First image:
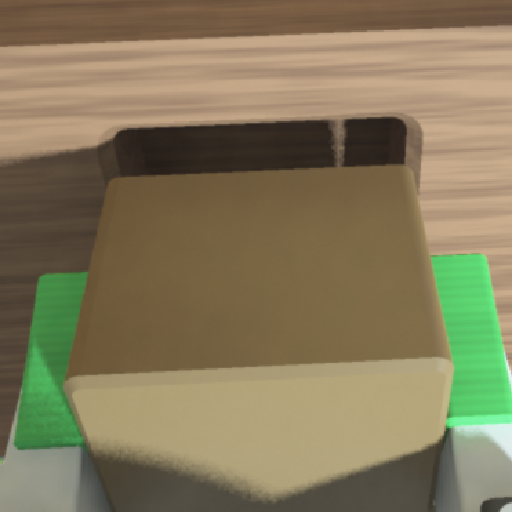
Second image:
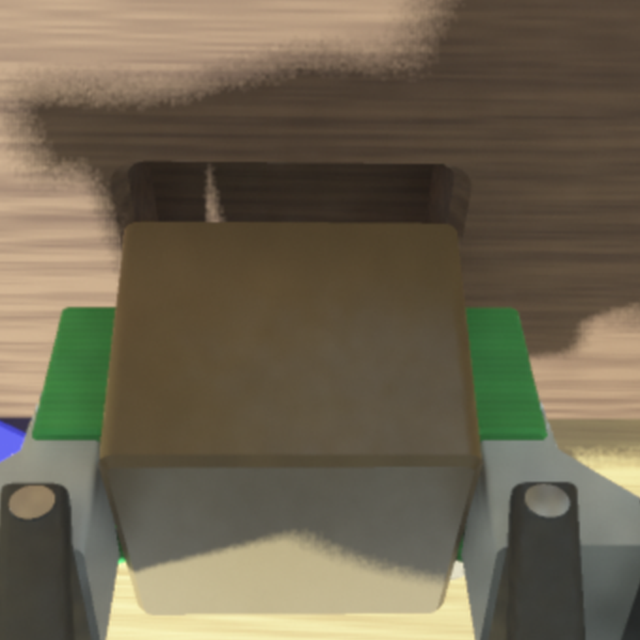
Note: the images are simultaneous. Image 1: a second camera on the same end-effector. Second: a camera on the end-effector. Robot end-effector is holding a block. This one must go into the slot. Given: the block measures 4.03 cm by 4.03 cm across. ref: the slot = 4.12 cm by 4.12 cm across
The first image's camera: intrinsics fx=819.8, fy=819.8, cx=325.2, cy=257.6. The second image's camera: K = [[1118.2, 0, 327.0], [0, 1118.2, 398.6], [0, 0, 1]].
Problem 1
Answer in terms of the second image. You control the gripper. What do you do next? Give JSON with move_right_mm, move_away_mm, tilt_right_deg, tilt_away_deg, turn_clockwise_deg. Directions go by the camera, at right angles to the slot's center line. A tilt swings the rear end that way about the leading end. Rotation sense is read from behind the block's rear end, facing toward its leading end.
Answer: {"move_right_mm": 0.0, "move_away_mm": 0.3, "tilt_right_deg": 0, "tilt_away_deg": 0, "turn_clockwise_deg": 0}
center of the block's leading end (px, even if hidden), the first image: (269, 274)
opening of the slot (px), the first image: (269, 241)
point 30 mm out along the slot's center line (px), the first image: (271, 401)
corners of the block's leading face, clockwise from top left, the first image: (114, 178), (405, 165), (393, 351), (159, 363)
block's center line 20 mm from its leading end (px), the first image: (270, 383)
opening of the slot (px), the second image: (291, 281)
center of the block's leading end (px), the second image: (291, 320)
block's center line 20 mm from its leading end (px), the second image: (291, 446)
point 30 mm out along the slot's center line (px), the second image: (290, 468)
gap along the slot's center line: 7.0 mm
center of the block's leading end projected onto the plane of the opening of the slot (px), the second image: (291, 280)
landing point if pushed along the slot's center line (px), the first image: (269, 242)
